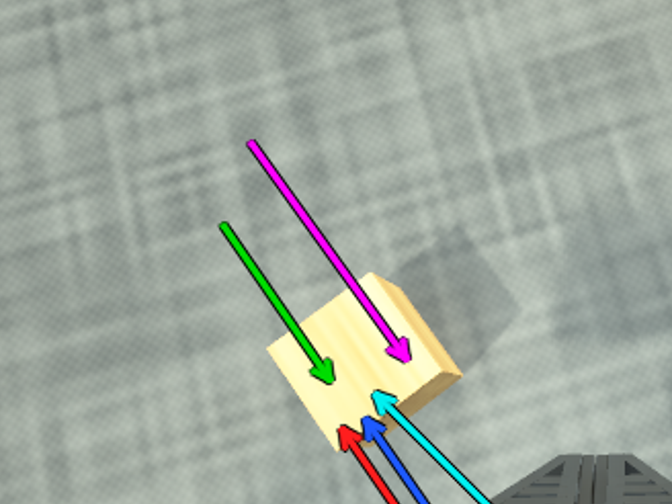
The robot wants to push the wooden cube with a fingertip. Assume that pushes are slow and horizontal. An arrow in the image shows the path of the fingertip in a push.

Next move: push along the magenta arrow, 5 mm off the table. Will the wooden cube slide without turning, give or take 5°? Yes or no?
No
